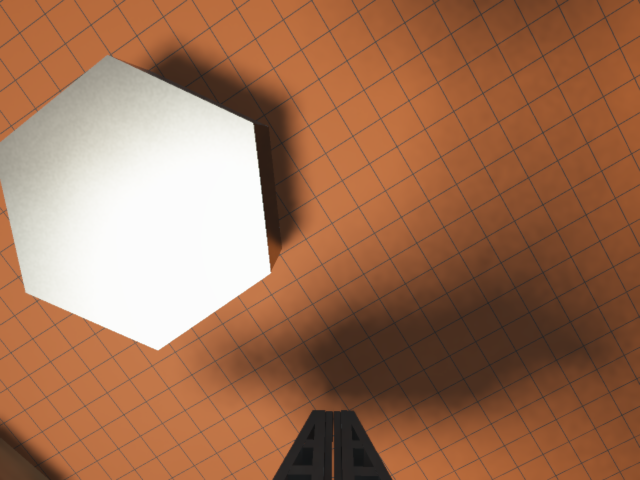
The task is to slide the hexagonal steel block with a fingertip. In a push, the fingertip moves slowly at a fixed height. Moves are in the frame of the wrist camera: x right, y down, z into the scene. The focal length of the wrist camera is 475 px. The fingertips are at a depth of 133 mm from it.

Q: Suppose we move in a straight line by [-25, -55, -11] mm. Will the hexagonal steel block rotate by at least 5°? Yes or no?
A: Yes
